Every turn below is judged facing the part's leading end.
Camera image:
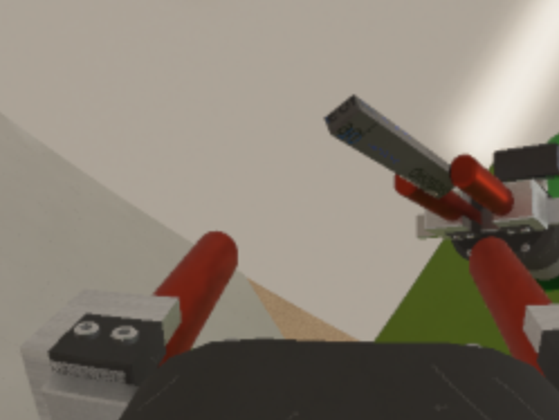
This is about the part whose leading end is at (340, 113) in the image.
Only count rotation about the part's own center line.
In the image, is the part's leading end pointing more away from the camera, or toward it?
toward

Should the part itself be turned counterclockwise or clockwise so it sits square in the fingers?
clockwise
